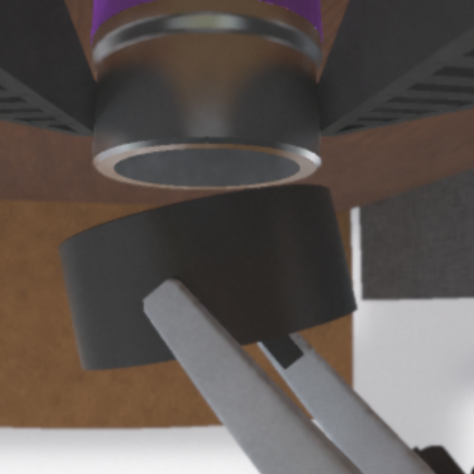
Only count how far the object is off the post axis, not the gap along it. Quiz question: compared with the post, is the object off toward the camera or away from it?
Toward it
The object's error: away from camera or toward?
Toward the camera.
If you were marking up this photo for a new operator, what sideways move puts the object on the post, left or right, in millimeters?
Right, 2.4 mm
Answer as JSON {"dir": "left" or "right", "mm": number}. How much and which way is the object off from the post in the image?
{"dir": "left", "mm": 2.4}
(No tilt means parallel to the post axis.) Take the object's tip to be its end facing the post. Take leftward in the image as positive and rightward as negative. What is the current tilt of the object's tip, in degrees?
12°
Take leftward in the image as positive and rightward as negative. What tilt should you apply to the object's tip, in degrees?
-12°
